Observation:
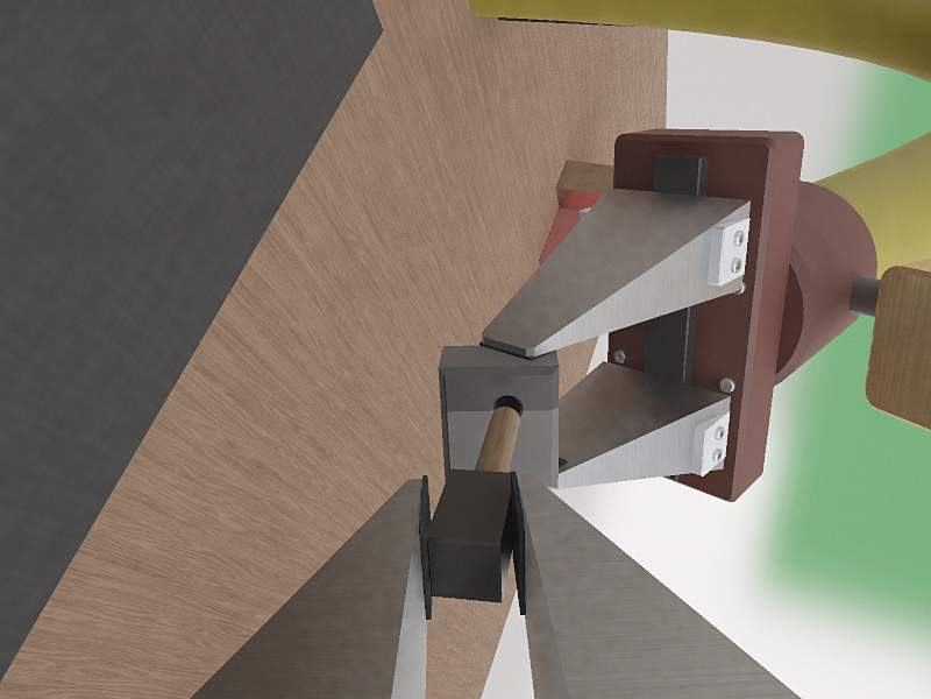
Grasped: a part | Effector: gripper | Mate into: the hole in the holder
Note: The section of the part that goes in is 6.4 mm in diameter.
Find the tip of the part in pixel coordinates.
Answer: (505, 419)

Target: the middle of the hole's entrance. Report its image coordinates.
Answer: (507, 409)

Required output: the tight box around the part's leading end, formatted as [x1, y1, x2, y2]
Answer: [491, 406, 520, 432]

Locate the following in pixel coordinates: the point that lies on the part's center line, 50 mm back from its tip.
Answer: (464, 568)

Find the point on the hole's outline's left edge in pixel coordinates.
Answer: (493, 408)

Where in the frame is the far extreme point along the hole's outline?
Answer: (506, 421)

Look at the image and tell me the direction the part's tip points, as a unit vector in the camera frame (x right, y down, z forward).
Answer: [0.18, -0.37, 0.91]

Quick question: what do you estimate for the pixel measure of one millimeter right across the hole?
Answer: 4.1

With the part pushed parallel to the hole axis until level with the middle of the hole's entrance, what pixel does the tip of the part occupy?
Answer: (506, 394)

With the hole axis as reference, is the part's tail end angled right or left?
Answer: Left

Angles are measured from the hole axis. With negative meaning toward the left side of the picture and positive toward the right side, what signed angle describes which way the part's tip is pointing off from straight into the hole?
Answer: +7.3°

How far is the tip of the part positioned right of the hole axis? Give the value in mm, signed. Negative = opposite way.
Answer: 0

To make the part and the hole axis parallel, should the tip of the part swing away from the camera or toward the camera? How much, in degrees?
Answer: Away, 1.3°

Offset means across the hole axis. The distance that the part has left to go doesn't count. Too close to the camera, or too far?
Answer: Too close.

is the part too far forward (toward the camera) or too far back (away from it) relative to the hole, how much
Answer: too far forward, 4 mm
